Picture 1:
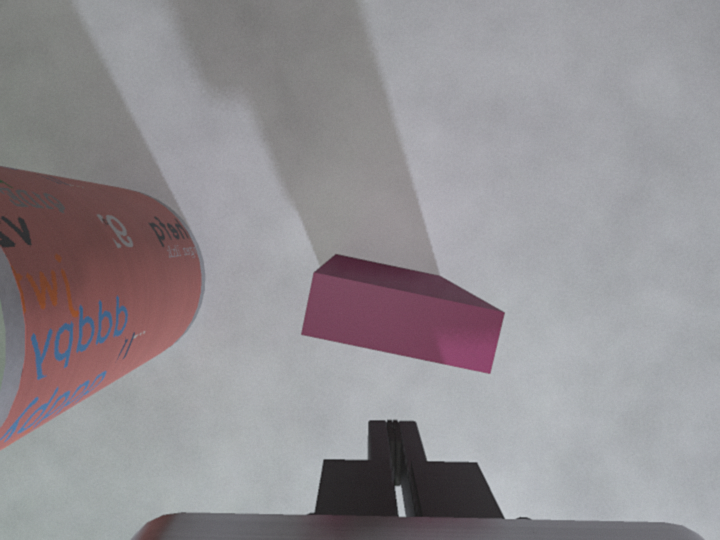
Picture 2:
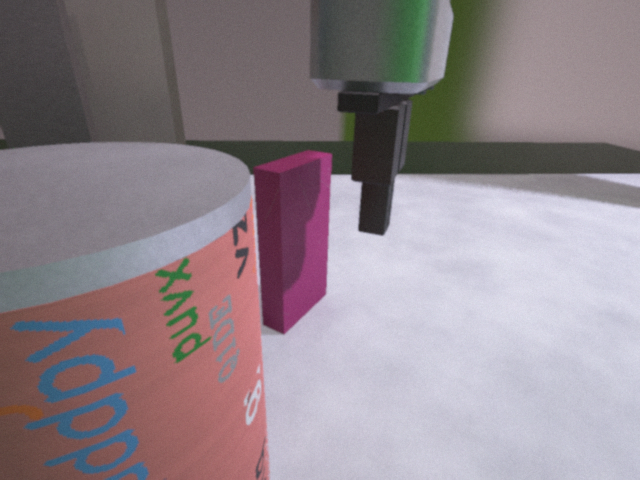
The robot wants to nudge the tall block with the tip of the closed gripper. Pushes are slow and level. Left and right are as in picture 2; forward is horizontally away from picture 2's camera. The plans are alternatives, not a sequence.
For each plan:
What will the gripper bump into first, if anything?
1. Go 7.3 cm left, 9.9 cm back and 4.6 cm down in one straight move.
The can
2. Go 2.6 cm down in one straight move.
Nothing
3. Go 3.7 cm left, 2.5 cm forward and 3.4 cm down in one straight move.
The tall block
